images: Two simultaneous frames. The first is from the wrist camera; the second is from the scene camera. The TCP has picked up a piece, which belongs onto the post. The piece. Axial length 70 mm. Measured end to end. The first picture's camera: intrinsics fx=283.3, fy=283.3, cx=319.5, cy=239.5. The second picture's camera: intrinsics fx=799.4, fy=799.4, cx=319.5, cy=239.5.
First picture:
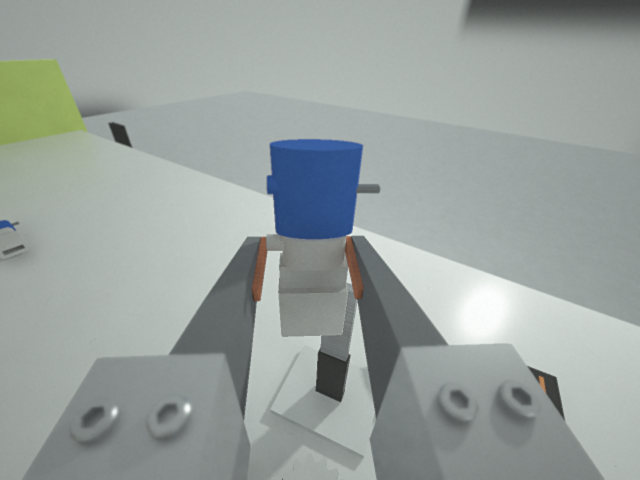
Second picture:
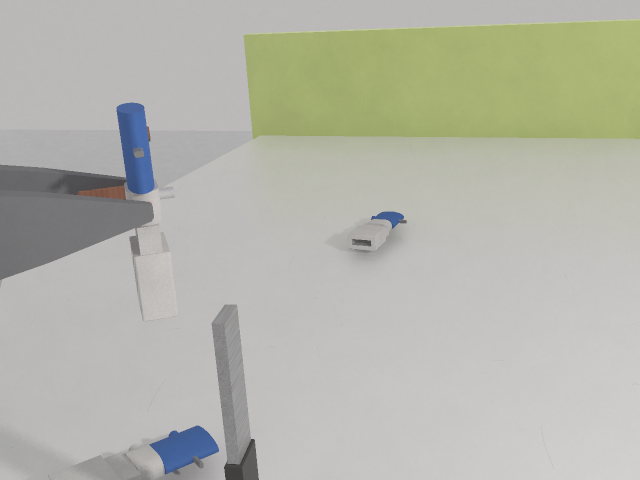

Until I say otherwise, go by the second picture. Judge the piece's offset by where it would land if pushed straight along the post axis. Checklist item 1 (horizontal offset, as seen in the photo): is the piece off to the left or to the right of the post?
Left
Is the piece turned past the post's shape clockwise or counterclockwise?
counterclockwise
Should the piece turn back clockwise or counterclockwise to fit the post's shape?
clockwise
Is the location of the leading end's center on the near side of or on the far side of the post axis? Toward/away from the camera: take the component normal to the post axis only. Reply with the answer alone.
far side
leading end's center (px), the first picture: [311, 323]
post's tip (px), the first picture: [342, 284]
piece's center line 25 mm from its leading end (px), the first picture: [313, 276]
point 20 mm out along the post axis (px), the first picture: [346, 250]
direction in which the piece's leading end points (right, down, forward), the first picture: [-0.04, 0.81, 0.59]
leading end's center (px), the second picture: [157, 306]
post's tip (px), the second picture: [224, 313]
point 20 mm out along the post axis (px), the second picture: [218, 258]
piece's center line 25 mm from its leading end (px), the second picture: [148, 239]
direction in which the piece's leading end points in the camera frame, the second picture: [0.06, 0.94, 0.32]
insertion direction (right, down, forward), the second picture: [0.06, 0.94, 0.32]
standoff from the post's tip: 0.4 mm
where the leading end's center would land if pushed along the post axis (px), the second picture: [157, 307]
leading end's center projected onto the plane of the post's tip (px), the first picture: [311, 324]
